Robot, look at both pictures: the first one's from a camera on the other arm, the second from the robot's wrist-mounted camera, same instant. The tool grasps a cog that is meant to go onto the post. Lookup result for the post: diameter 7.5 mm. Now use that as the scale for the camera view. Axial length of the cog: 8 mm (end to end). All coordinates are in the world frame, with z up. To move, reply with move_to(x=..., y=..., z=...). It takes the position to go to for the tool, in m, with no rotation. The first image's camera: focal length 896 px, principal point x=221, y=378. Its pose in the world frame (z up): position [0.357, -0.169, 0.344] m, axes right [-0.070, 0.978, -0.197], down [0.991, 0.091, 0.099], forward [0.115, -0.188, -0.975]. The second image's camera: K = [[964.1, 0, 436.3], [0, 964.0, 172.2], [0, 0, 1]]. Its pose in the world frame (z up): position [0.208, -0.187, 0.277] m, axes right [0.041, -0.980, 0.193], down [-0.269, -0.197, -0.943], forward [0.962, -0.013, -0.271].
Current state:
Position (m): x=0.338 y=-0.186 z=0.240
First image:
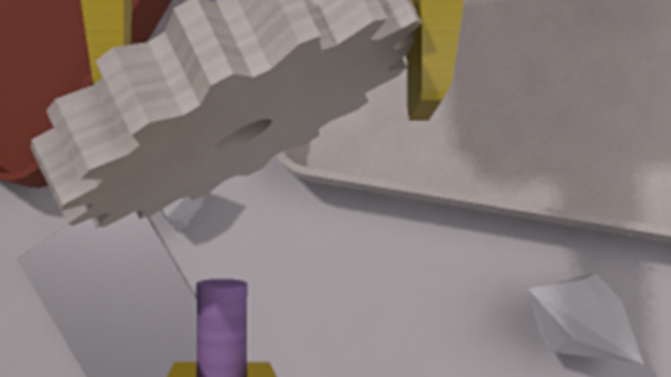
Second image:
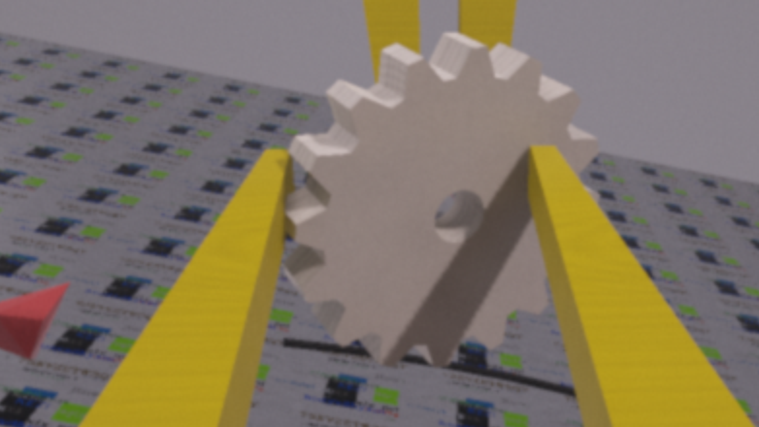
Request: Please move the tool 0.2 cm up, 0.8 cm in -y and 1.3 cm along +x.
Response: move_to(x=0.351, y=-0.194, z=0.242)
